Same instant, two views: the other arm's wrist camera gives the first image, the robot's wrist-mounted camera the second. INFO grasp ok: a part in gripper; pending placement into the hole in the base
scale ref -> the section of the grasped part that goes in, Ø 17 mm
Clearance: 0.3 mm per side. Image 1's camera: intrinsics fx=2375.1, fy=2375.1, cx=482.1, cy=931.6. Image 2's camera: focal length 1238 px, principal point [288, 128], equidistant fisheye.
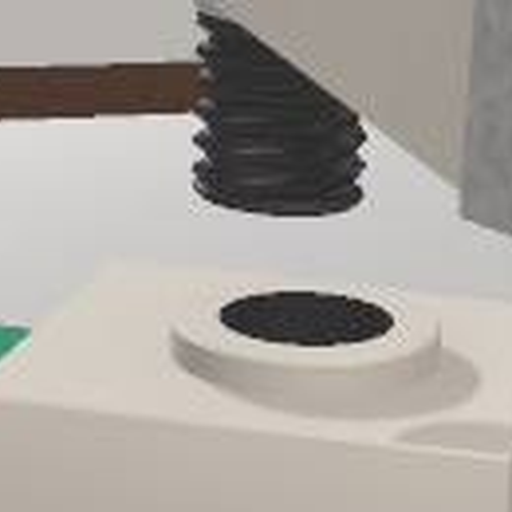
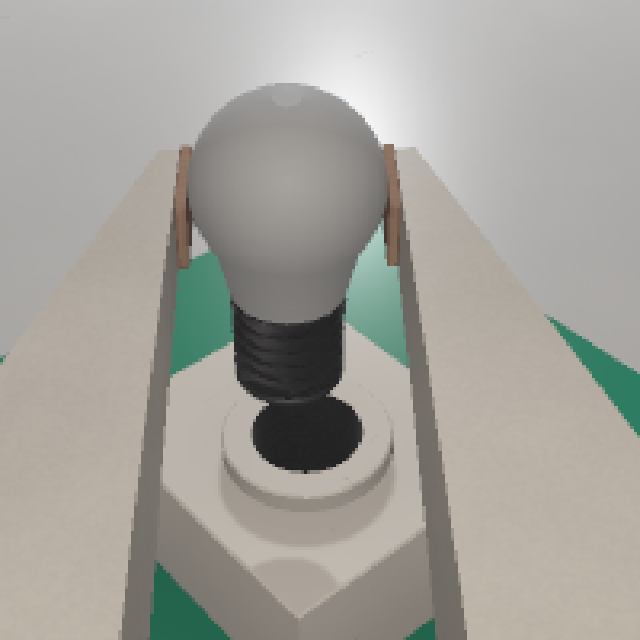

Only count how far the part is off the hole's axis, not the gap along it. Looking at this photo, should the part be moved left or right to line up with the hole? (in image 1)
It should be moved right.
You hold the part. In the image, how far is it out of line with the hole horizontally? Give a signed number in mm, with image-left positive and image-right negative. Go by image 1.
+3.0 mm
